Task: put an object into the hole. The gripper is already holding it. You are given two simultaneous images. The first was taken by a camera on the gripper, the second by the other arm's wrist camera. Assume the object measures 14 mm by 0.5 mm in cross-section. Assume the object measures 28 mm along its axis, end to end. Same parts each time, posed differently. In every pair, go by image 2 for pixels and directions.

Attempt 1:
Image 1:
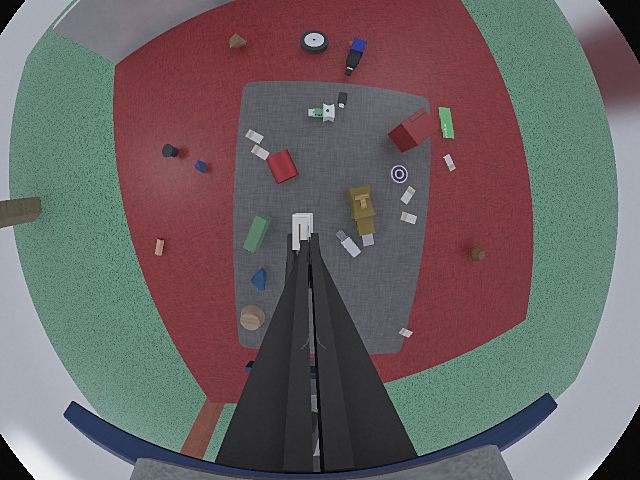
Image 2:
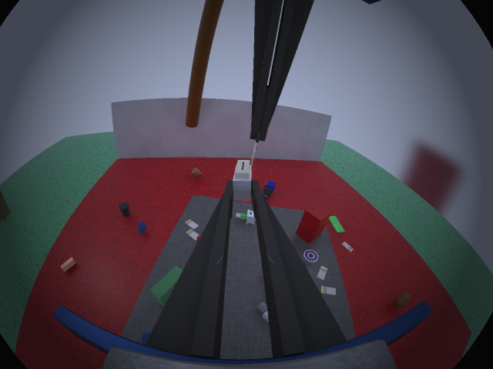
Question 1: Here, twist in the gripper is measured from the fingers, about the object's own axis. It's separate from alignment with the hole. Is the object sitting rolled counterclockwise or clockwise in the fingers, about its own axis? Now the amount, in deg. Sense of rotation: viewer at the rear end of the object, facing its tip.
0°
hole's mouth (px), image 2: x=242, y=165
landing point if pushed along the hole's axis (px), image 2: x=251, y=165
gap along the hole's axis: 1.7 mm

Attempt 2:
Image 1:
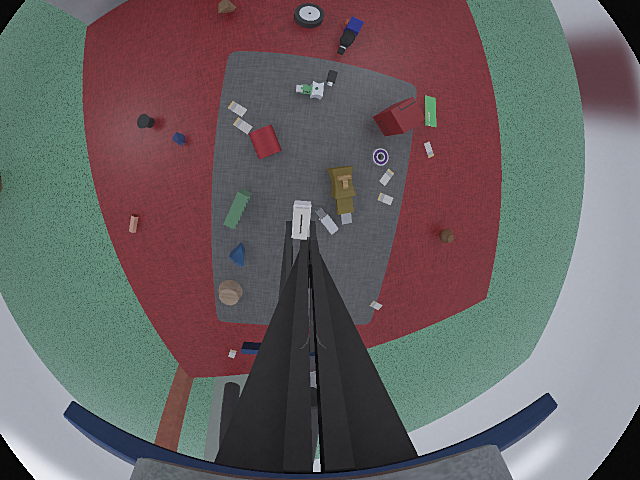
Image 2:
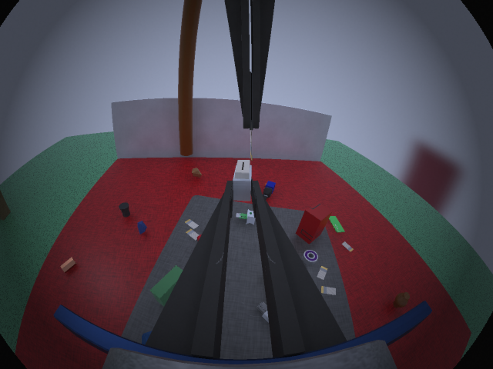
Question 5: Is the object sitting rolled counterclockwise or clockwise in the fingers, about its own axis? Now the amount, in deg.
0°
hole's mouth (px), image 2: x=242, y=165
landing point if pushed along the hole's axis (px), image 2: x=251, y=168
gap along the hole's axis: 9.3 mm

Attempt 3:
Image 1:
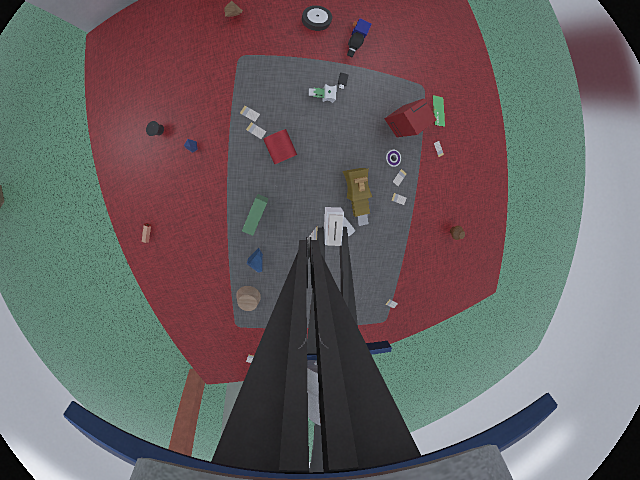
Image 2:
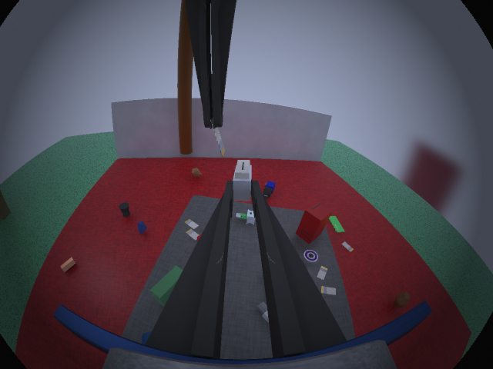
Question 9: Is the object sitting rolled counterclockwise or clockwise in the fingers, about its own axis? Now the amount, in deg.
0°
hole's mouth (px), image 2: x=242, y=165
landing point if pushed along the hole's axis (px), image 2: x=224, y=165
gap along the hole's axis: 9.9 mm

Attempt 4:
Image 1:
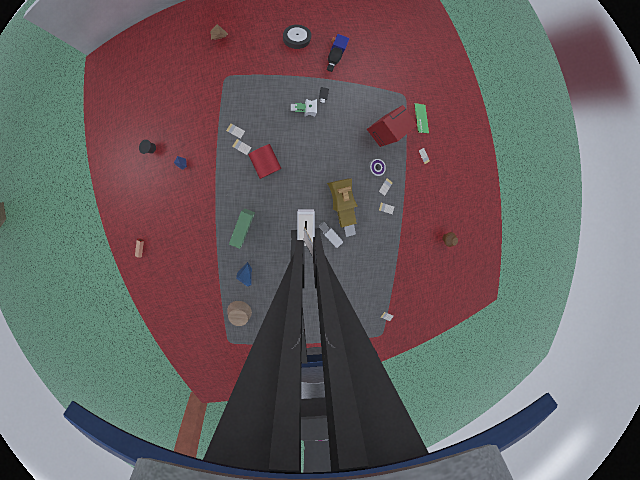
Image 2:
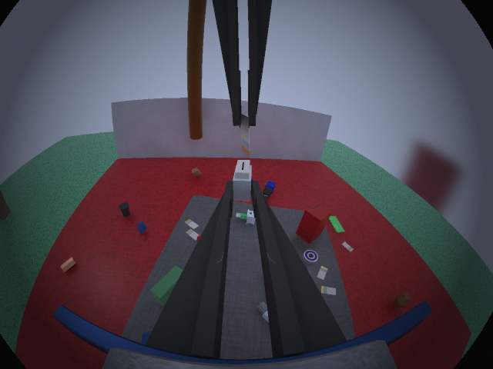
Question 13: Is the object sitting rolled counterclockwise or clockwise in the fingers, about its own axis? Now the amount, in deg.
counterclockwise, 27°
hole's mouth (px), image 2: x=242, y=165
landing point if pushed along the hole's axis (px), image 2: x=245, y=166
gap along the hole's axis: 11.1 mm
